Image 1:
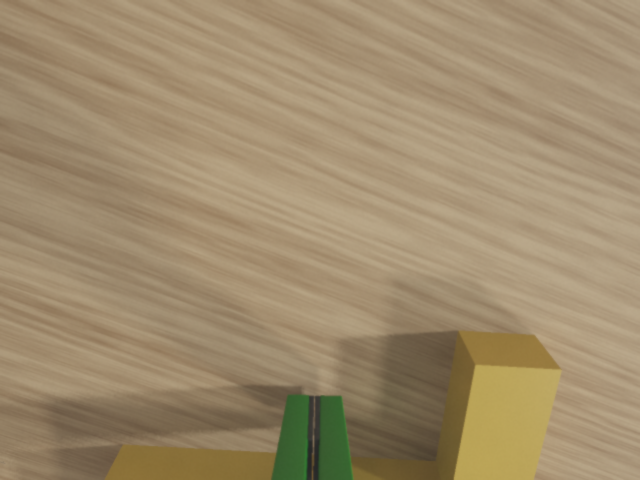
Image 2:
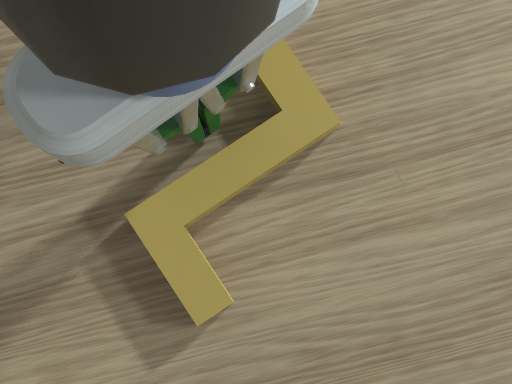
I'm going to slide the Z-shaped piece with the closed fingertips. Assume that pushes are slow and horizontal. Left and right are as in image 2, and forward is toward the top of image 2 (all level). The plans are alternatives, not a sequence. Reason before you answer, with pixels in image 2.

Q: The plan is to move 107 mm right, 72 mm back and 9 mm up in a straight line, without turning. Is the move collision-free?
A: Path of the gripper's tip: (200, 125) to (446, 286)
Height above the table: 5 mm to 14 mm
After 12 mm, a finger hits the Z-shaped piece at (216, 154).
Answer: No.

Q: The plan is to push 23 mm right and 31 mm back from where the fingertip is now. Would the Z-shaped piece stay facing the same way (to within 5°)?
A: Center of mass: (233, 170)
Path: (200, 125) to (250, 194)
The line of the push goes through the center of mass.
That leaves almost no lever to turn it.
Answer: Yes.

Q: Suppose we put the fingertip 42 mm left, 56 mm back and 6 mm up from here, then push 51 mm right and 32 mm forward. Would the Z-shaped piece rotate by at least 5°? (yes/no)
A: Center of mass: (233, 170)
Path: (102, 248) to (220, 175)
The line of the push goes through the center of mass.
That leaves almost no lever to turn it.
Answer: no

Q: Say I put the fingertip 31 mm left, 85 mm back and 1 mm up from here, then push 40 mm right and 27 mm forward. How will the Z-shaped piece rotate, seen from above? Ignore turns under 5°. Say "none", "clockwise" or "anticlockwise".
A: Center of mass: (233, 170)
Path: (128, 316) to (220, 254)
Looking along the push, its line passes 28 mm right of the center of mass.
Pushing on the right turns it counterclockwise.
Answer: anticlockwise

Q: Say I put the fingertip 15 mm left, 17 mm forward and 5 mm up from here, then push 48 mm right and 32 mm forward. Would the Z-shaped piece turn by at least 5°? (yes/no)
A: Center of mass: (233, 170)
Path: (165, 86) to (271, 17)
Looking along the push, its line passes 48 mm left of the center of mass.
Pushing on the left turns it clockwise.
Answer: yes
